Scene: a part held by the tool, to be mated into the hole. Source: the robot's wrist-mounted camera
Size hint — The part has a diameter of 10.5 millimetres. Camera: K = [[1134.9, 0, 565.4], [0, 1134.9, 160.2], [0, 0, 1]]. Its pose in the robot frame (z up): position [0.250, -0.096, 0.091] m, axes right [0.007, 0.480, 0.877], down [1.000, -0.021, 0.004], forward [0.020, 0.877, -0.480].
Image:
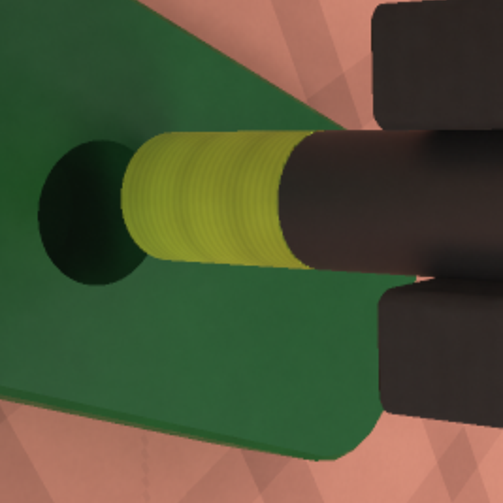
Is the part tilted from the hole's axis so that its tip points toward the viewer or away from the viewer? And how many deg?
0°
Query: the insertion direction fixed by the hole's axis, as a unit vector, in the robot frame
[0.00, 0.00, -1.00]
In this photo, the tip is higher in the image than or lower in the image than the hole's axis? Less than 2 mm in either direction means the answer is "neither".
neither
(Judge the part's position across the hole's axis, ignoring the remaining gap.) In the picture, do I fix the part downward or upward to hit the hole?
Fix it downward in the picture.
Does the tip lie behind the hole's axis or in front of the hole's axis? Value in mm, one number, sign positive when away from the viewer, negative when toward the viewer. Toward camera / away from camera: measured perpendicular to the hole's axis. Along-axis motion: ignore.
3.6
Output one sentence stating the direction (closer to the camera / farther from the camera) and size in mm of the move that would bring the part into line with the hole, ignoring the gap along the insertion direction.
Move it 3.6 mm closer to the camera.
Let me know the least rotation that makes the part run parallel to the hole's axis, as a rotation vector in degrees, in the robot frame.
[0, 0, 0]
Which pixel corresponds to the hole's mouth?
x=102, y=212
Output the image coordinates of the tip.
x=170, y=196
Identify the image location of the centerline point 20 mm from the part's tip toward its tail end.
x=363, y=201
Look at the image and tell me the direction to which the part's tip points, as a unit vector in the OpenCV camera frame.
[-0.88, 0.00, 0.48]
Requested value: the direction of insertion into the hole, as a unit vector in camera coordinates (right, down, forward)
[-0.88, 0.00, 0.48]
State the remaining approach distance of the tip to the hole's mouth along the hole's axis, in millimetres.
3.7 mm
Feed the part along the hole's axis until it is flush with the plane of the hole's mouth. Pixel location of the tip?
x=139, y=195
